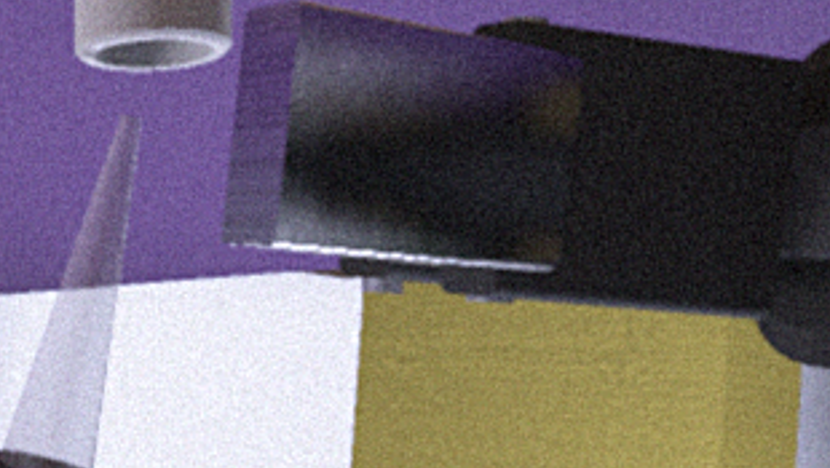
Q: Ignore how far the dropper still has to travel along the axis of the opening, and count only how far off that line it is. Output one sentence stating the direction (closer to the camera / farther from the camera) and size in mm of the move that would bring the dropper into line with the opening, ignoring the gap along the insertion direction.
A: Move it 2.0 mm closer to the camera.

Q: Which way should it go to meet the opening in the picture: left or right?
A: Right

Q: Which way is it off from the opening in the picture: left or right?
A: Left

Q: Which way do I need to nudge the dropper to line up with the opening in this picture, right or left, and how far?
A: Right, 1.5 mm

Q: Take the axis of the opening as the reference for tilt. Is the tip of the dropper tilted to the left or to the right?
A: The tip is tilted to the right.

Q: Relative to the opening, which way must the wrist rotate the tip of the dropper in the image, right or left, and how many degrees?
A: Left, 13.9 degrees

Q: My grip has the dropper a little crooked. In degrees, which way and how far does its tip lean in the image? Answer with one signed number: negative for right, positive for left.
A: -13.9°

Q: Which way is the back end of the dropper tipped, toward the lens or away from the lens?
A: Away from the lens

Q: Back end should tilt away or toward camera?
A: toward

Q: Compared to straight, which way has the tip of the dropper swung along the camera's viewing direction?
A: Toward the camera
